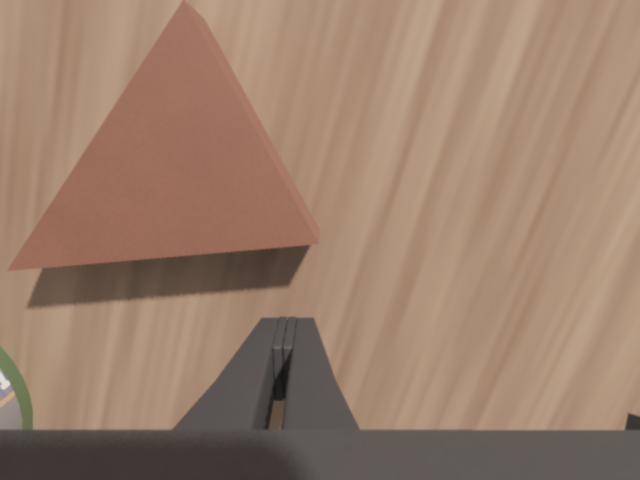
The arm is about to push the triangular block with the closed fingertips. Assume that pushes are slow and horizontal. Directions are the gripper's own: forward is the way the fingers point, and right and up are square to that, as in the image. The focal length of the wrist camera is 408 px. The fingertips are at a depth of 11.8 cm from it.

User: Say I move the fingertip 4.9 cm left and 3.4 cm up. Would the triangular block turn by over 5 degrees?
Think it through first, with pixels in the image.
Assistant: The push goes from (288, 340) to (104, 227).
In the image, it goes mostly left.
The center of mass is at (179, 176).
The push's line passes below the center of mass.
Pushing left, below the center of mass, turns it clockwise.
Answer: Yes
